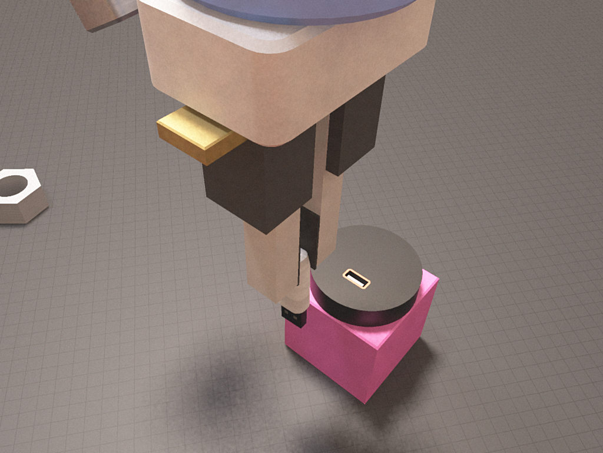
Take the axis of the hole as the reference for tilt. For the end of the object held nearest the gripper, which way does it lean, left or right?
left

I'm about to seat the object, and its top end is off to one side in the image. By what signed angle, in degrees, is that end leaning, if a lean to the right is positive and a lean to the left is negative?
-2°

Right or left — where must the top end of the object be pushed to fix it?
It must be pushed to the right.

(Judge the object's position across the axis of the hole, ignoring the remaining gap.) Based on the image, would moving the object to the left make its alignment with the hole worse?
Yes

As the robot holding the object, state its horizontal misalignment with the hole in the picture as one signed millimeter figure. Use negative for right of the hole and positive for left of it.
+29 mm

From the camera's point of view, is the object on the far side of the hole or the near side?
The near side

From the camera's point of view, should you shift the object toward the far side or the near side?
The far side

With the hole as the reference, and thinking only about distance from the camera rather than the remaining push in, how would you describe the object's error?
Closer to the camera than the target

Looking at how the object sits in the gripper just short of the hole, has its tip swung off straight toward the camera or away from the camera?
Its tip has swung 4° toward the camera.

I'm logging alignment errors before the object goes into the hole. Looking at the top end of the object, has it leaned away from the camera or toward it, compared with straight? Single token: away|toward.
away
